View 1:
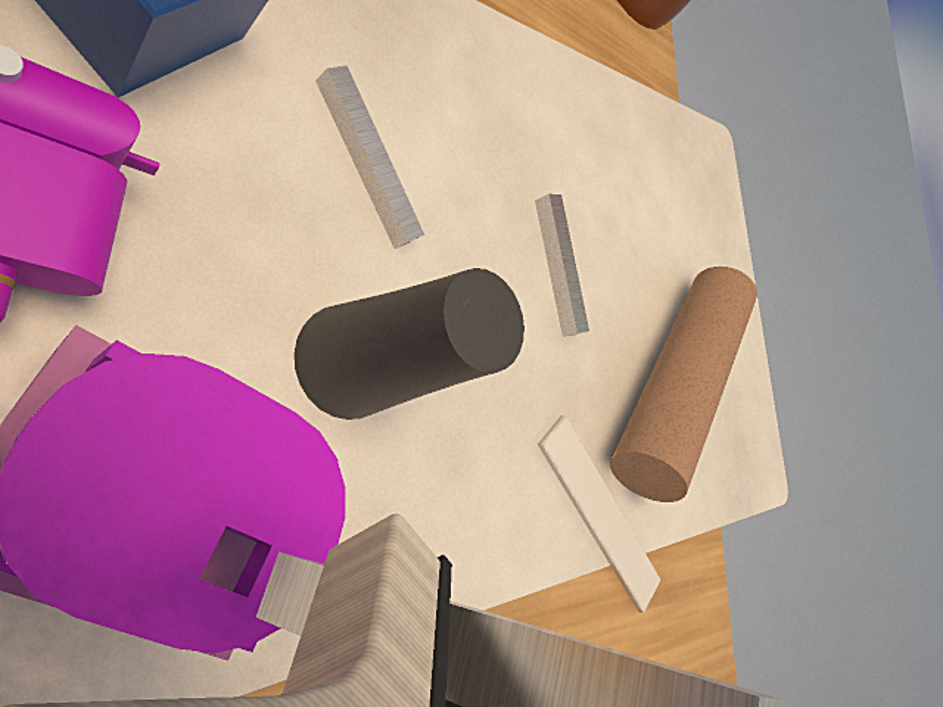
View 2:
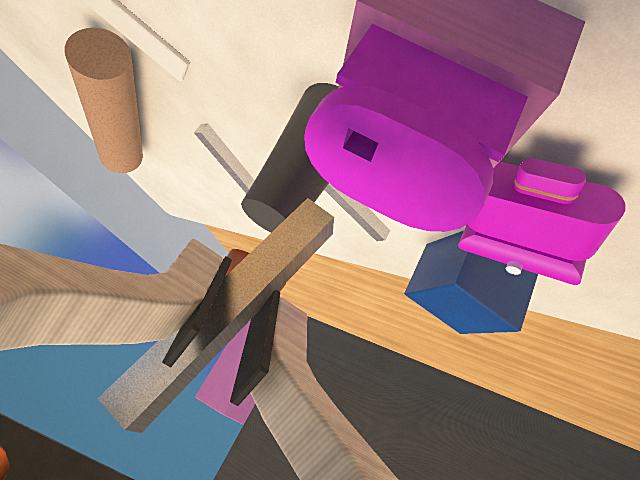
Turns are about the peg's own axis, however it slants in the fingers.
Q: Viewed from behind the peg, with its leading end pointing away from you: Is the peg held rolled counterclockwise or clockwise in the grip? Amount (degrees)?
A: Counterclockwise, 28 degrees
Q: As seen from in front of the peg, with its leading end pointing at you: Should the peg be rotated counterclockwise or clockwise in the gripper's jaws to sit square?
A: Counterclockwise
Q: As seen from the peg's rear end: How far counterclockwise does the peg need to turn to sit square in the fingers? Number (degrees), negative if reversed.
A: -28
